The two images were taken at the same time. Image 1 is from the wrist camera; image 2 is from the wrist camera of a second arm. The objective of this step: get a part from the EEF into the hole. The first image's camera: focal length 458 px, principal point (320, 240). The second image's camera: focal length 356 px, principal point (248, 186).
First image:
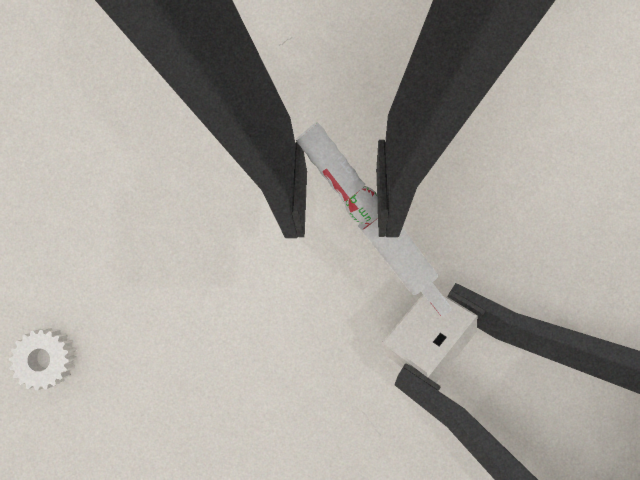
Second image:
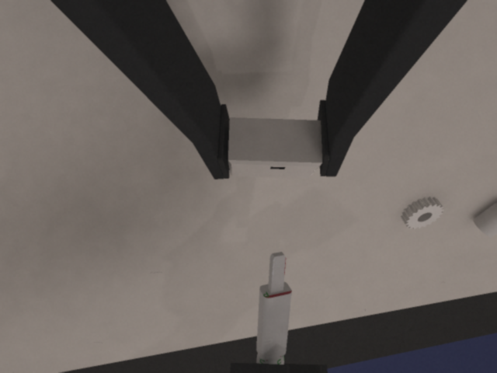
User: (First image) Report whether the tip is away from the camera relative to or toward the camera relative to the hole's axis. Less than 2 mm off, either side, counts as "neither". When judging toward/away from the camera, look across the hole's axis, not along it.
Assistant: Toward

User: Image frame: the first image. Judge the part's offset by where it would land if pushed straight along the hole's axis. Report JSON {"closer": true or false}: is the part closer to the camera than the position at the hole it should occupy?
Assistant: {"closer": true}

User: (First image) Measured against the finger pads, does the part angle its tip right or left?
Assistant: Right
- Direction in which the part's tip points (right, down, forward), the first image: [0.61, 0.72, 0.33]

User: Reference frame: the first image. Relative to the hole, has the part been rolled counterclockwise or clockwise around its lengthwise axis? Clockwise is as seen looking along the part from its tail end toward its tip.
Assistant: Clockwise
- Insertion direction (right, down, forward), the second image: [0.03, -0.98, 0.18]
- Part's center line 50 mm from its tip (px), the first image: (359, 200)
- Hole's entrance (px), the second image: (277, 168)
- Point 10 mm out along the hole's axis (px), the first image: (438, 329)
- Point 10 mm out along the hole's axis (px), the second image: (277, 195)

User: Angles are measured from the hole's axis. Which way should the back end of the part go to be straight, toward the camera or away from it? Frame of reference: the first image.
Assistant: Toward the camera, by 24°.

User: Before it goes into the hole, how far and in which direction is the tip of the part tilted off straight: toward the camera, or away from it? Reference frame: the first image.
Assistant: 24° toward the camera
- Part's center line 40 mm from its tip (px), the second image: (271, 344)
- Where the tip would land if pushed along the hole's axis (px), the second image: (279, 164)
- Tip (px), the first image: (446, 312)

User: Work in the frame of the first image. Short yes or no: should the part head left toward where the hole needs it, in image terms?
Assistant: Yes

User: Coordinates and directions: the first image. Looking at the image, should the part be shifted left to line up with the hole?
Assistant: Yes
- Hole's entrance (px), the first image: (439, 339)
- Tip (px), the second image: (278, 254)

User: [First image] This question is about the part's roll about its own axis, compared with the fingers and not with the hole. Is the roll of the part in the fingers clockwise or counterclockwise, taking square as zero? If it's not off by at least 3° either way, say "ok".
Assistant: Counterclockwise
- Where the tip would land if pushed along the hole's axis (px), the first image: (449, 346)

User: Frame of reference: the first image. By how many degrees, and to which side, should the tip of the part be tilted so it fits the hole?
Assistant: 25° to the left

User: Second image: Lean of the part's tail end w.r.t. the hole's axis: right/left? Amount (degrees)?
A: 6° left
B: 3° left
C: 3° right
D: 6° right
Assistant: B
